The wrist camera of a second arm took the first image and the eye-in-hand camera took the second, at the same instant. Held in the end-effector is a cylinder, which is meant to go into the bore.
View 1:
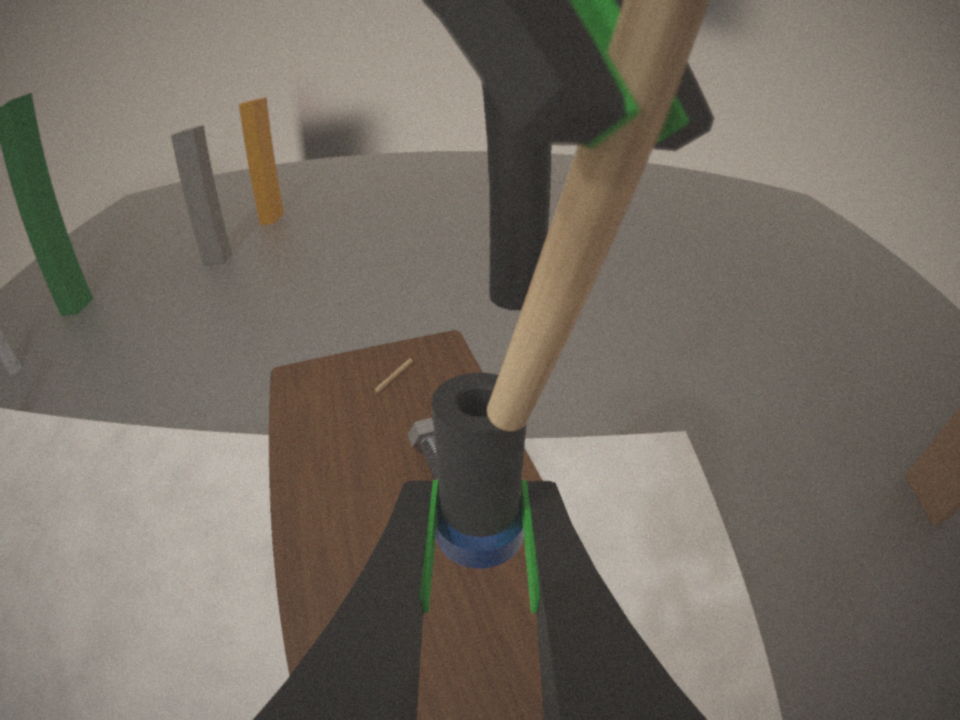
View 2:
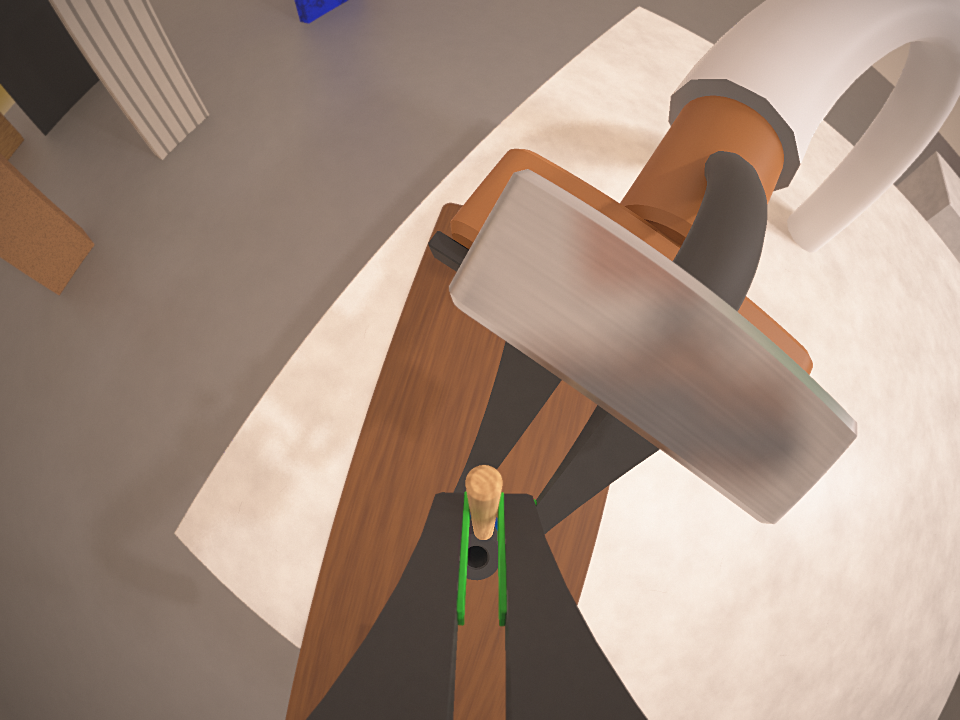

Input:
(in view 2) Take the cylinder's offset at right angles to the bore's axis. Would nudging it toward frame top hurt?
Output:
Yes
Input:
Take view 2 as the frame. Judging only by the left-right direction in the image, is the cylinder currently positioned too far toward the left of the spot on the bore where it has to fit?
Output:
No
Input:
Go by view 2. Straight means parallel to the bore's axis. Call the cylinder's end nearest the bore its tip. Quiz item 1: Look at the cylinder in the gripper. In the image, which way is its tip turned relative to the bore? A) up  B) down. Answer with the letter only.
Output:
B
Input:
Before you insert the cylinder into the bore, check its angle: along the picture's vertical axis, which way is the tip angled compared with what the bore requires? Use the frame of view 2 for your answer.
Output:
Down
